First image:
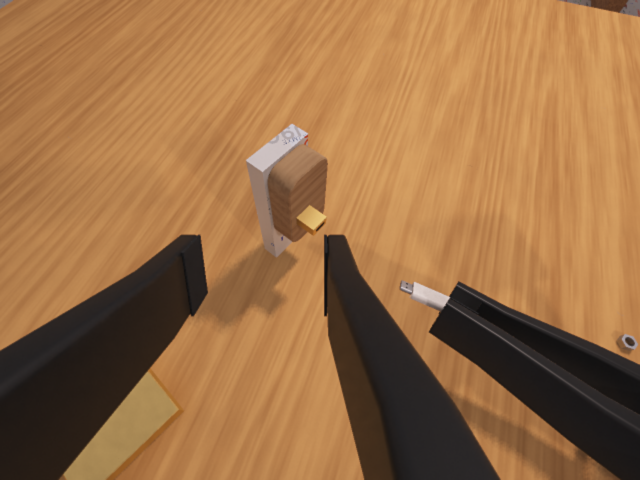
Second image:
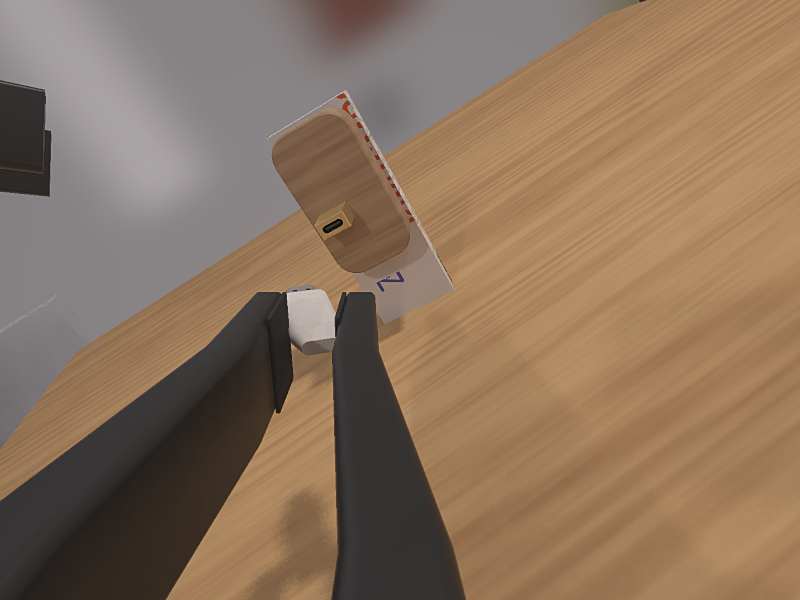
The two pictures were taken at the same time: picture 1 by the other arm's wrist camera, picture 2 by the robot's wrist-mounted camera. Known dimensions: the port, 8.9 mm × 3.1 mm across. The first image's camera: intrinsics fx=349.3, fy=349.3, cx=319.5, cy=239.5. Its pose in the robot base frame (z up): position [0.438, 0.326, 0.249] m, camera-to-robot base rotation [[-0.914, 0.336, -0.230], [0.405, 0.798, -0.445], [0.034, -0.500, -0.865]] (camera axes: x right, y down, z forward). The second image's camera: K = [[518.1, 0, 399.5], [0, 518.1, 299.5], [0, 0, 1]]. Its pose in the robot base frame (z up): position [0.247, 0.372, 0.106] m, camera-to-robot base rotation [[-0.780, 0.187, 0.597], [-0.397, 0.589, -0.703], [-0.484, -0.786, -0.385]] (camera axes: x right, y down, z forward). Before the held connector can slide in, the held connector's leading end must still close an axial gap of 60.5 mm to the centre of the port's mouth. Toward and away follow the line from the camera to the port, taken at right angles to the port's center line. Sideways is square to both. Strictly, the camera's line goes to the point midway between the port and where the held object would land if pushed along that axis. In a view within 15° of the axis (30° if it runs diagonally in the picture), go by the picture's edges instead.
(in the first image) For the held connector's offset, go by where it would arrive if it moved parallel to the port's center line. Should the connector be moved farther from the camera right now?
Yes

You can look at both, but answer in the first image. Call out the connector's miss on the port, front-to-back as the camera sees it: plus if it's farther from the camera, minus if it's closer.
-2.1 mm

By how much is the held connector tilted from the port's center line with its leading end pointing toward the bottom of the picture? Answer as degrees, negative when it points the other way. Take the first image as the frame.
12

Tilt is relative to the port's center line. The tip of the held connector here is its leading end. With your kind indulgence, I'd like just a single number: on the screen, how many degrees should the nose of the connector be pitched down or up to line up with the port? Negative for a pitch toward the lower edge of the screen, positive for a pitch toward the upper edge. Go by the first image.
+12°

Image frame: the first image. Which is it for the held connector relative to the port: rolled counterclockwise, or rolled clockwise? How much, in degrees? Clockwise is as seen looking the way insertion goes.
29° clockwise

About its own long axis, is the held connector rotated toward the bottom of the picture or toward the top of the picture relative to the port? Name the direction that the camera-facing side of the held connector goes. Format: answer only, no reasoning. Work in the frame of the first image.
up

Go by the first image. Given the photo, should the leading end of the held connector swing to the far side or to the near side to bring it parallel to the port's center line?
far side

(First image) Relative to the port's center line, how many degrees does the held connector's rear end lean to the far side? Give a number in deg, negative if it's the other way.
13

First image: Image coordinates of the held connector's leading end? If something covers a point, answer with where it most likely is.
(400, 284)

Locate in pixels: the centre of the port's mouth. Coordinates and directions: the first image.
(320, 226)

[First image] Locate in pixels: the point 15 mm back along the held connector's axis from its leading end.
(425, 295)

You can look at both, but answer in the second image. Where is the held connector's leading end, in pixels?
(300, 289)

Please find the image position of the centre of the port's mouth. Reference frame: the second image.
(332, 226)

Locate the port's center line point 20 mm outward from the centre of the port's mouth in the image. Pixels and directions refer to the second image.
(326, 243)

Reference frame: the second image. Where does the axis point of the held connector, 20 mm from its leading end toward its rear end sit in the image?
(310, 318)

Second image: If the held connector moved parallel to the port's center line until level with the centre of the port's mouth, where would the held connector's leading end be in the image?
(327, 224)

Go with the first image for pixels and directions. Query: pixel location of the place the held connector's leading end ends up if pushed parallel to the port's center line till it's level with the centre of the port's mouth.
(318, 227)
